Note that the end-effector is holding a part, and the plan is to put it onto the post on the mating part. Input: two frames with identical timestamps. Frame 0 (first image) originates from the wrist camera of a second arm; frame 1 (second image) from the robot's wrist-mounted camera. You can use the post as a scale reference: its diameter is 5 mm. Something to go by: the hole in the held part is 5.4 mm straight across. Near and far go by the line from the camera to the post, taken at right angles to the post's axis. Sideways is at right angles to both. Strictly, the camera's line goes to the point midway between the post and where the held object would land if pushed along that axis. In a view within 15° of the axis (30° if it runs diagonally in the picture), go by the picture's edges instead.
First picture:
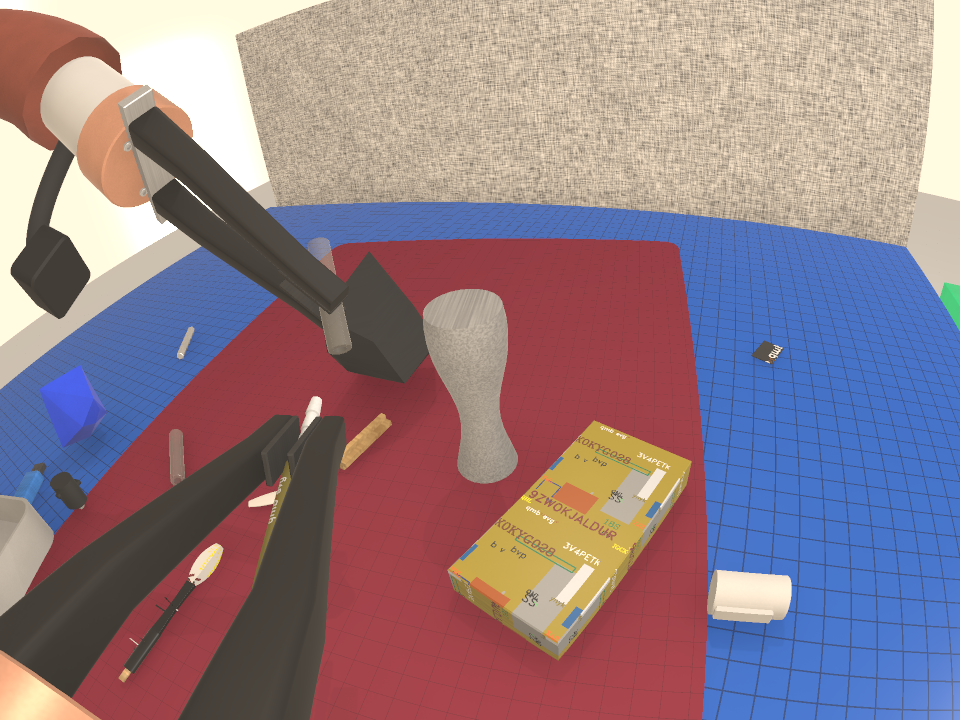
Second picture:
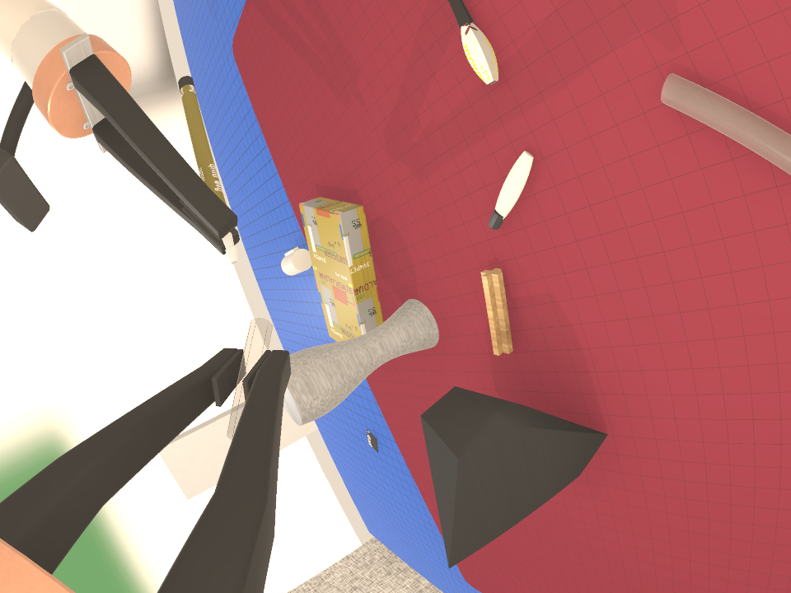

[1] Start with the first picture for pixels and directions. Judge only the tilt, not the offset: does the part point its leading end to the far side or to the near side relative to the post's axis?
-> Far side

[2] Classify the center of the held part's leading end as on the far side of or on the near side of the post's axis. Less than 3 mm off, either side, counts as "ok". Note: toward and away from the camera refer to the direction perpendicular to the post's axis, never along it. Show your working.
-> The first picture: leading end at (340, 349), post at (316, 400)
The second picture: leading end at (261, 324), post at (235, 262)
Let g be the gap along the axis, d the offset away from the first picture's camera, and s the offset to the right in the first picture
s ≈ 3.0 mm
In the first picture it looks 21.7 mm out along the axis: 0.75 g - 0.66 d + 0.01 s = 21.7
In the second picture it looks 2.1 mm across the axis (right is positive): 0.94 d + 0.34 s = 2.1
Solving: g = 29.9 mm, d = 1.1 mm
Answer: ok

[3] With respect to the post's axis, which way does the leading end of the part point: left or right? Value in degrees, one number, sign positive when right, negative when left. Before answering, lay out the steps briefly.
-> Leading end at (340, 349)
50 mm back along its center line: (318, 245)
If it were straight, that would be at (362, 280)
The difference has a component of 51.2 px left
At about 2.19 px/mm, that's 51.2 / 2.19 = 23.4 mm
Its rear end leans asin(23.4 / 50) = 28° that way, so its leading end points right
Answer: 28

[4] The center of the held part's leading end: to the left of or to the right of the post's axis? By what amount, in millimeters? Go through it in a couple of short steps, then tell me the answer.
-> Leading end at (340, 349), post at (316, 400)
Gap along the axis ≈ 29.8 mm
Pushed straight on, it lands at (324, 404)
Its miss has a component of 8.4 px right
Scale that way ≈ 2.81 px/mm
Offset = 8.4 / 2.81 = 3.0 mm
Answer: Right, 3.0 mm
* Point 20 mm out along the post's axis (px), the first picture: (328, 362)
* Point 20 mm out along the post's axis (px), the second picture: (249, 303)
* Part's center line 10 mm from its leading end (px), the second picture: (257, 344)
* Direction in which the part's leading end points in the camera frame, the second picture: [0.01, -0.79, 0.61]
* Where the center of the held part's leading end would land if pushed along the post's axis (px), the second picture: (240, 262)

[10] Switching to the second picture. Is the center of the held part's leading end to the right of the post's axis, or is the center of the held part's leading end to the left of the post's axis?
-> Right

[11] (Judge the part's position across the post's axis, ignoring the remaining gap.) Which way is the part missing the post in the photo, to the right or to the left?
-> It's missing it to the right.
